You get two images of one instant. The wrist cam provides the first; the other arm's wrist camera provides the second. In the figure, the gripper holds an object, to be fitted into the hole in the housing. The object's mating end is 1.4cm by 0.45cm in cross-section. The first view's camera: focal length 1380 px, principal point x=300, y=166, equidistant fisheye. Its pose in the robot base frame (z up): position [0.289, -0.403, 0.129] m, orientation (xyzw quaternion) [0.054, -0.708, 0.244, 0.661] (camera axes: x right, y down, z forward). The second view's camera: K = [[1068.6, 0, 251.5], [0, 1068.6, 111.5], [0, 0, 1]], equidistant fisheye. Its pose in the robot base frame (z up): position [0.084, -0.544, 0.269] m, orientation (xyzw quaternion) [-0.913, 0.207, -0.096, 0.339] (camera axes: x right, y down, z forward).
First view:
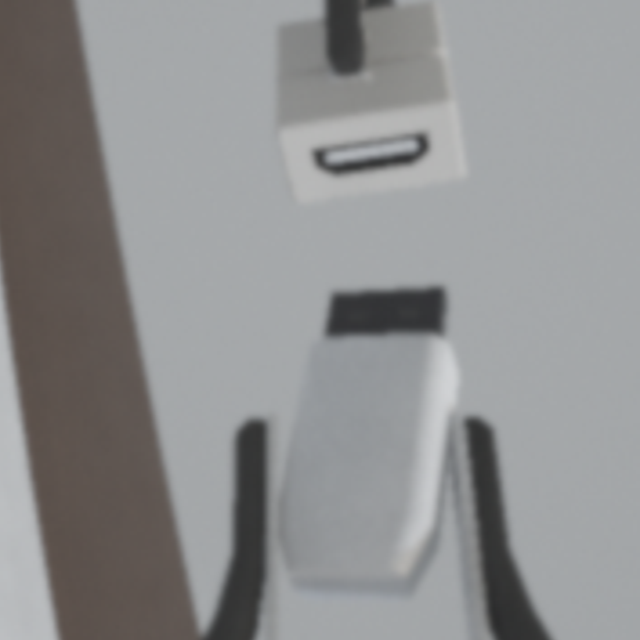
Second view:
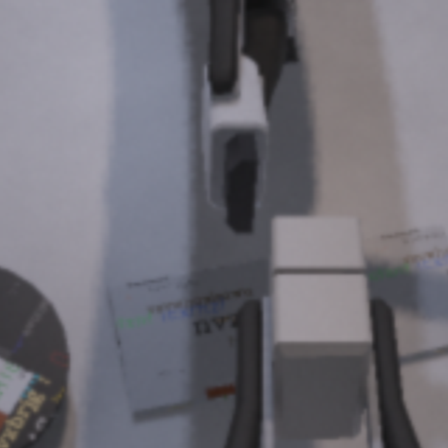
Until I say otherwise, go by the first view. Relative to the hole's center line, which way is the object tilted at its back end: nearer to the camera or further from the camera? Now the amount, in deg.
Further, 5°
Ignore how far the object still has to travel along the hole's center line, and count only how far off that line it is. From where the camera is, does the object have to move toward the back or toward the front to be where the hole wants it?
front
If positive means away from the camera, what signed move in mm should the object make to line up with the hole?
-10.6 mm
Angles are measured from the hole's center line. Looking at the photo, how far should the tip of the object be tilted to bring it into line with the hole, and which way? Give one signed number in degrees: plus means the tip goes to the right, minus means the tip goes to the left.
-10°
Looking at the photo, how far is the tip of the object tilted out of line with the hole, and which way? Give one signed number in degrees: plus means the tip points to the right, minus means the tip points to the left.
10°
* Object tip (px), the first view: x=391, y=299
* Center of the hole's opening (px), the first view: x=372, y=155
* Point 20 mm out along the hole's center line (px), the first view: x=381, y=268
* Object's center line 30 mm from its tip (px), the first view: x=360, y=514
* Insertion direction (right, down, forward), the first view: [-0.01, -0.64, 0.77]
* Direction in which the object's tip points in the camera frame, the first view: [0.15, -0.71, 0.68]
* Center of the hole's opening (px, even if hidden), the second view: x=313, y=267
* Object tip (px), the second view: x=241, y=198
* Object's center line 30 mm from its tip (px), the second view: x=229, y=106
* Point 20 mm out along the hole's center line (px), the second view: x=308, y=174
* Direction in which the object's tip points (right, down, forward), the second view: [0.08, 0.49, -0.87]
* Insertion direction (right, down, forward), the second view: [0.00, 0.64, -0.77]
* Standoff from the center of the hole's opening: 14.5 mm
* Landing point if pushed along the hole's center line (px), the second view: x=240, y=267
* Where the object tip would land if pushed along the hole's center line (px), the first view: x=384, y=218
